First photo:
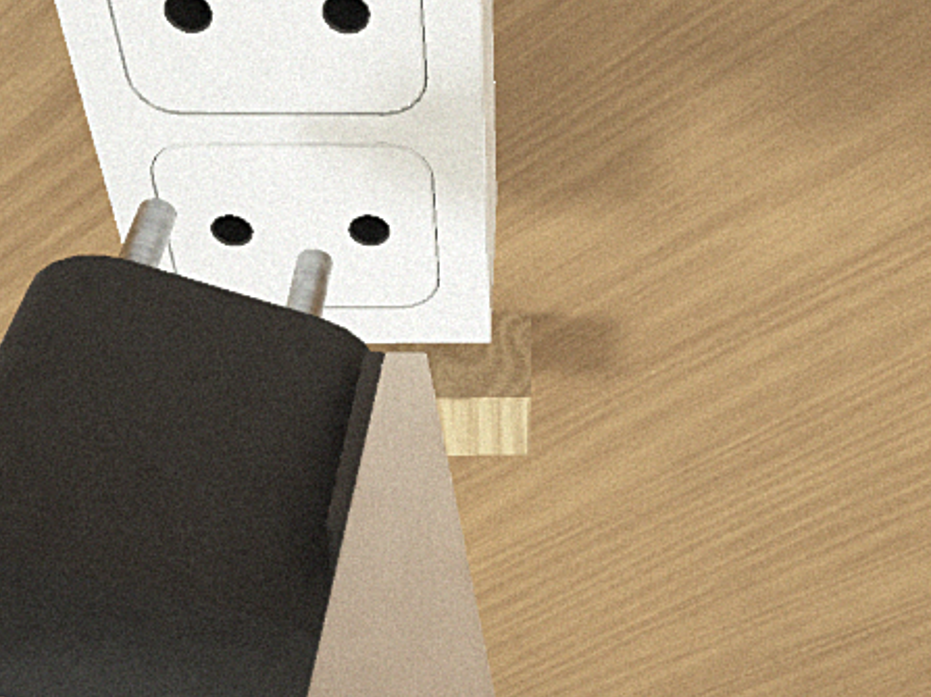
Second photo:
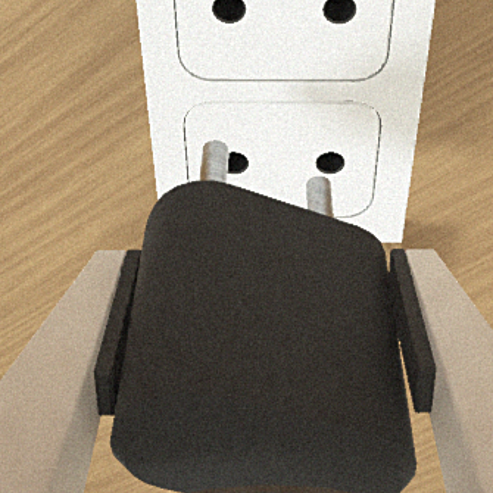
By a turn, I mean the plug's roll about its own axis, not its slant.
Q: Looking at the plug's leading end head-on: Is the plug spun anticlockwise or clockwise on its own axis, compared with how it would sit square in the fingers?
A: anticlockwise
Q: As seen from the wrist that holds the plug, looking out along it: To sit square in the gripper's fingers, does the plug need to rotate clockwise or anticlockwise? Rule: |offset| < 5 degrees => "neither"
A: anticlockwise
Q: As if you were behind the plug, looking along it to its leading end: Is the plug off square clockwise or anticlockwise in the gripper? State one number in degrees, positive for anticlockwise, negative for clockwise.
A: -24
